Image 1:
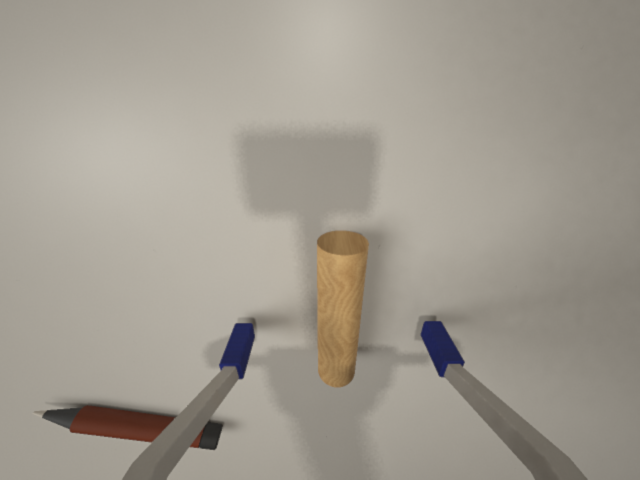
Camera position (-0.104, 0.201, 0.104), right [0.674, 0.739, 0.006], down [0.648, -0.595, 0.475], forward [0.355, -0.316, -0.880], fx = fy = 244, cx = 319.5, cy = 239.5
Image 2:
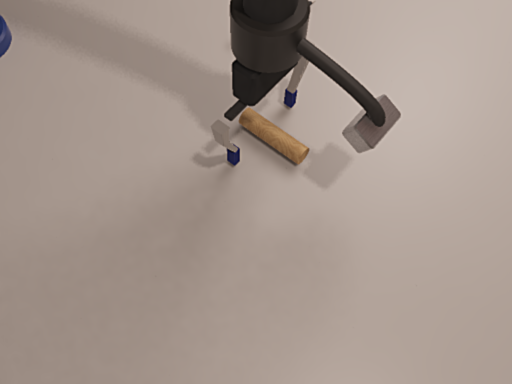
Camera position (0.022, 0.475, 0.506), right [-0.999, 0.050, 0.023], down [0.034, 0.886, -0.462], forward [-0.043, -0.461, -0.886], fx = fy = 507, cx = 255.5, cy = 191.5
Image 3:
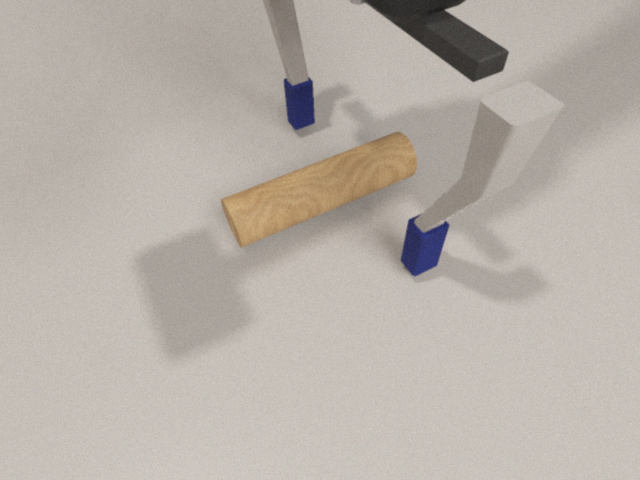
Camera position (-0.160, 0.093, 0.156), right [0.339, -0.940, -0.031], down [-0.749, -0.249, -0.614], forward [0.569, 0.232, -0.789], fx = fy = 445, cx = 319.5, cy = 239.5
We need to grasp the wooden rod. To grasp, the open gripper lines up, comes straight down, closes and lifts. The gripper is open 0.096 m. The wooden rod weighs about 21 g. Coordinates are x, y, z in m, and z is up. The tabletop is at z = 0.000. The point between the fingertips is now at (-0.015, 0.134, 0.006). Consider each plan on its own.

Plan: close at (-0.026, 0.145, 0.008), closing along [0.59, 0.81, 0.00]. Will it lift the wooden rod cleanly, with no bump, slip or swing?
Yes

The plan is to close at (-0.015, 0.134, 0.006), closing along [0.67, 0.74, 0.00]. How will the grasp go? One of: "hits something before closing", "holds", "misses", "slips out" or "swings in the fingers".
holds

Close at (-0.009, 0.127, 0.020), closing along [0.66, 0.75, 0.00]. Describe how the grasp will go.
It slips out of the fingers as they lift.

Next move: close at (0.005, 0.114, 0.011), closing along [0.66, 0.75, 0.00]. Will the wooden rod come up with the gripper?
Yes

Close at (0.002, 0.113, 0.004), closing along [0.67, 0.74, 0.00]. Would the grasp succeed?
Yes.

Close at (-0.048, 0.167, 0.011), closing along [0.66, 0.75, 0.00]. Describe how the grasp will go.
It's held firmly, and lifts cleanly.

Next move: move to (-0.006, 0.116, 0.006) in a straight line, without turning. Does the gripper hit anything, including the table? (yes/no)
no

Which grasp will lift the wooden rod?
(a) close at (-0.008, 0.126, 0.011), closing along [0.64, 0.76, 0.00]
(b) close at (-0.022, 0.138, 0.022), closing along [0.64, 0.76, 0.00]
(a)
